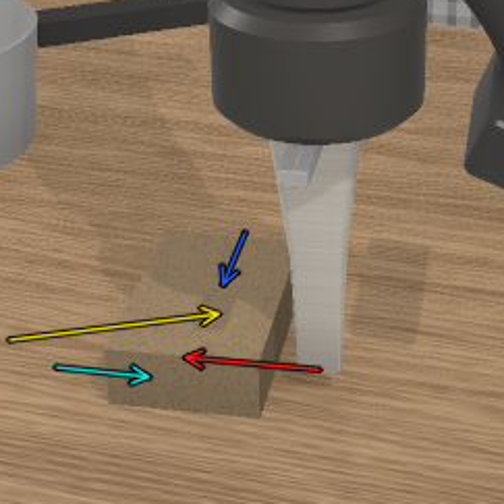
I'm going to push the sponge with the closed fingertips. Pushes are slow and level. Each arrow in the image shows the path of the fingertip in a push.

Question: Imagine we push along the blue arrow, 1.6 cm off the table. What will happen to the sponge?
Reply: It slides along with almost no turn.
